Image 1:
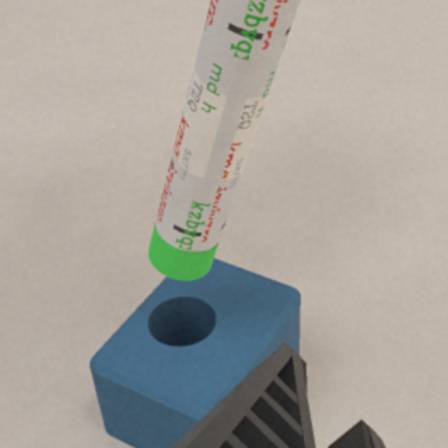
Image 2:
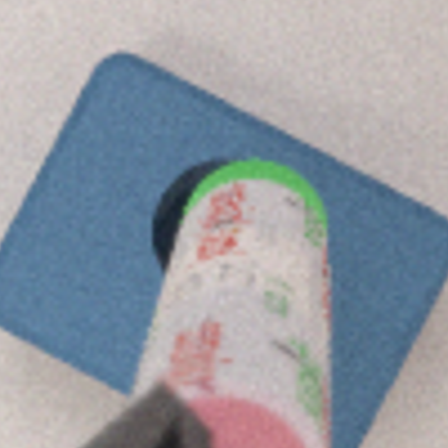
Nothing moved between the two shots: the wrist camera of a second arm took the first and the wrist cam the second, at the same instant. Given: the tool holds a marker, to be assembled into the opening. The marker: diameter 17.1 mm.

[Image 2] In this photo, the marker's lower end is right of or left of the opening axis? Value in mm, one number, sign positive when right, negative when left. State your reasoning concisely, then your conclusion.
Lower end at (255, 228), opening at (226, 232)
Gap along the axis ≈ 20.2 mm
Pushed straight in, it lands at (252, 238)
Its miss has a component of 26.7 px right
Scale that way ≈ 7.79 px/mm
Offset = 26.7 / 7.79 = 3.4 mm
Answer: 3.4
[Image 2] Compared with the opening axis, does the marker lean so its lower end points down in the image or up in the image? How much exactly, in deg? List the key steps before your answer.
Lower end at (255, 228)
50 mm back along its center line: (238, 349)
If it were straight, that would be at (263, 197)
The difference has a component of 150.5 px down in the image
At about 10.62 px/mm, that's 150.5 / 10.62 = 14.2 mm
Its tail end leans asin(14.2 / 50) = 16° that way, so its lower end points up in the image
Answer: Up, 16 degrees
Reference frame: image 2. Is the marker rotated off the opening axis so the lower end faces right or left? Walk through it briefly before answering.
Lower end at (255, 228)
50 mm back along its center line: (238, 349)
If it were straight, that would be at (263, 197)
The difference has a component of 25.2 px left
At about 10.62 px/mm, that's 25.2 / 10.62 = 2.4 mm
Its tail end leans asin(2.4 / 50) = 3° that way, so its lower end points right
Answer: Right
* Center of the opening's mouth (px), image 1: (182, 320)
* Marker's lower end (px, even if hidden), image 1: (179, 259)
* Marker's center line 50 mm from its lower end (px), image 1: (223, 107)
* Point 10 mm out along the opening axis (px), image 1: (179, 295)
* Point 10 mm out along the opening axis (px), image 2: (226, 228)
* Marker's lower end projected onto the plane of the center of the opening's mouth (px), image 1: (185, 312)
